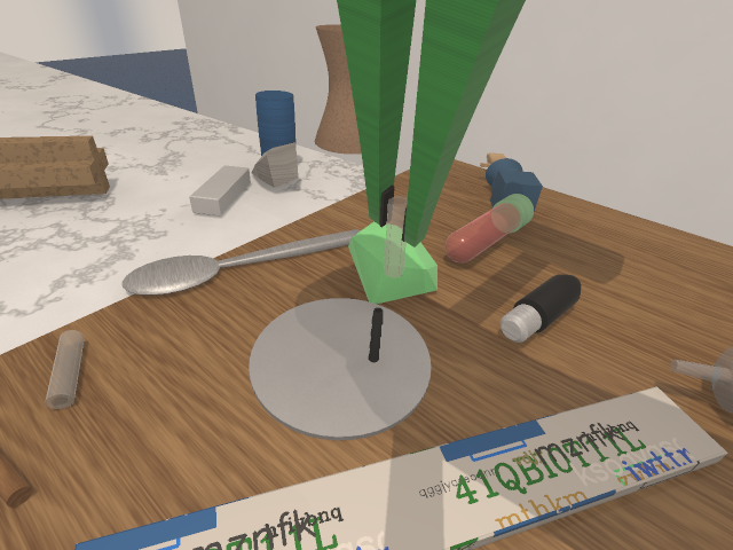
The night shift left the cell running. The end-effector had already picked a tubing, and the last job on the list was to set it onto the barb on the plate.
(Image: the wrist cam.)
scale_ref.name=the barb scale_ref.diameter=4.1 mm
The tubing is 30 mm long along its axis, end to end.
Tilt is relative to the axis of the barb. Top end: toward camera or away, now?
toward

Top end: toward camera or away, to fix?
away

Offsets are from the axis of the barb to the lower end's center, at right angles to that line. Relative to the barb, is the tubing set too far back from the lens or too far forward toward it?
Too far back from the lens, 21.7 mm.

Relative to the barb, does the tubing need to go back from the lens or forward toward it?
Forward toward the lens, 21.7 mm.

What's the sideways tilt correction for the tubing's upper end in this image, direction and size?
Right, 1.7°

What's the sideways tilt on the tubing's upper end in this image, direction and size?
Left, 1.7°

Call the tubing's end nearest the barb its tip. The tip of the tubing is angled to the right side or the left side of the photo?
It is angled to the right side.

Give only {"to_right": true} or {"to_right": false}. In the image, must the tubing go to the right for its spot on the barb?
{"to_right": false}

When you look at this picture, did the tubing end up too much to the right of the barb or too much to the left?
right
